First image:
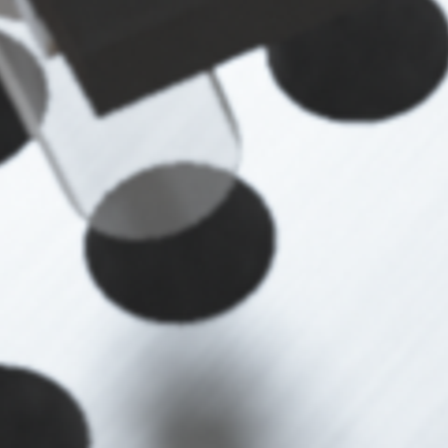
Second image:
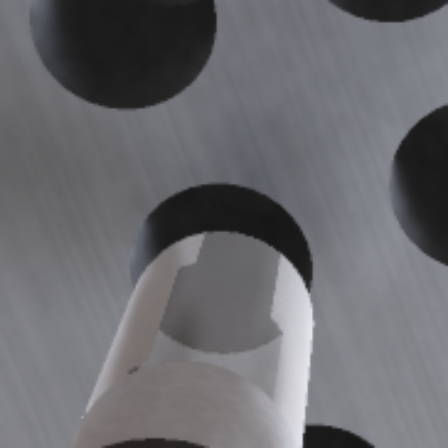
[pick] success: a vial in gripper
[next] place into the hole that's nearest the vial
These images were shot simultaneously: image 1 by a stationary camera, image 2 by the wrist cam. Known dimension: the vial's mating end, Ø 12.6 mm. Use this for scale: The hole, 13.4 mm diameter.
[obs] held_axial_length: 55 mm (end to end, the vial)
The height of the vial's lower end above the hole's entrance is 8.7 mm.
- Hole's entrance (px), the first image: x=180, y=242
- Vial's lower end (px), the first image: x=153, y=163
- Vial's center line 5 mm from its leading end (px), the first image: x=134, y=123
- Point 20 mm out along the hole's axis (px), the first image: x=150, y=68
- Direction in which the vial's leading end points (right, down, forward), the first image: [0.14, 0.39, 0.91]
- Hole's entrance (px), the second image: x=221, y=269
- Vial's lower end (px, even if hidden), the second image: x=221, y=318
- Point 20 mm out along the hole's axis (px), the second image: x=186, y=409
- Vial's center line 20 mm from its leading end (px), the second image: x=195, y=427
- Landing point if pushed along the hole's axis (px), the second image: x=234, y=262
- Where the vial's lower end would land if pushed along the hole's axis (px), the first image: x=166, y=236
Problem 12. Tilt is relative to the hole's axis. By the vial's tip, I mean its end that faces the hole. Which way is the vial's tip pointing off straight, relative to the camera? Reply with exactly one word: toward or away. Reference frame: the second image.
away
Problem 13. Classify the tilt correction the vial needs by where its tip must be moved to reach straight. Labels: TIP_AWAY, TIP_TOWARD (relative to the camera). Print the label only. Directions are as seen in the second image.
TIP_TOWARD
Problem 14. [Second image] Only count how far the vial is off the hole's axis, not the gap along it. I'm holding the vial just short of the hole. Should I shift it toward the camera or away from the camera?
I should shift it away from the camera.
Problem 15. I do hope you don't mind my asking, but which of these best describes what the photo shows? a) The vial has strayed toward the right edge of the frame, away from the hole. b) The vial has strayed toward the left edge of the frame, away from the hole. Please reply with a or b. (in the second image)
a
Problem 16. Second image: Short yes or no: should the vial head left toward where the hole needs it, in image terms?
Yes
